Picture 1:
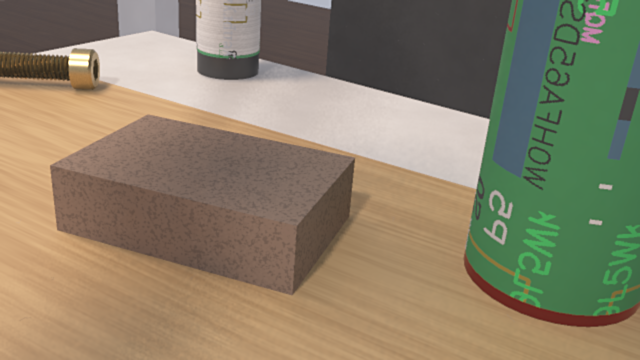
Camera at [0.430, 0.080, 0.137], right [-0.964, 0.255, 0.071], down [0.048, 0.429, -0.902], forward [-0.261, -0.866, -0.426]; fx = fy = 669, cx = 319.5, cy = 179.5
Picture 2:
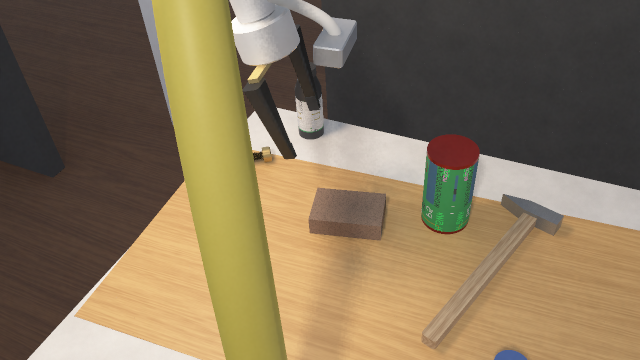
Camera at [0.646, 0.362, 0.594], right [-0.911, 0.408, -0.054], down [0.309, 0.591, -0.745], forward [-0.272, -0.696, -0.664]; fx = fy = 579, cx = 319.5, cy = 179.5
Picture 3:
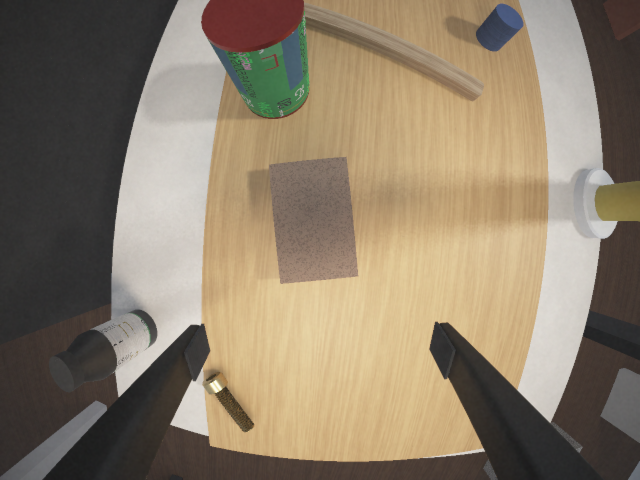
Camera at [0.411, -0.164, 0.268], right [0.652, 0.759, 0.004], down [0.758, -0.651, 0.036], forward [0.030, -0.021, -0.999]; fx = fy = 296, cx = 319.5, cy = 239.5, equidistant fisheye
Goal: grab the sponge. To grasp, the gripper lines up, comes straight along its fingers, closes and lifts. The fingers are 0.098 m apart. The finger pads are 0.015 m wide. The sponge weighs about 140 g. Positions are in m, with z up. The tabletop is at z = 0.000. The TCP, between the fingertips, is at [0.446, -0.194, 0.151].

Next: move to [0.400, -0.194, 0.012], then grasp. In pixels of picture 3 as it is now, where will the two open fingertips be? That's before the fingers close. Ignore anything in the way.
[231, 242] and [341, 241]

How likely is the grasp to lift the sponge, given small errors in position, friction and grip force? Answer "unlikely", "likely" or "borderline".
unlikely

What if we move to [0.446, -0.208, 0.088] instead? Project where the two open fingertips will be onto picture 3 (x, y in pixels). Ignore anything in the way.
[227, 315] and [379, 316]

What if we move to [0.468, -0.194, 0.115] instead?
[256, 343] and [428, 338]
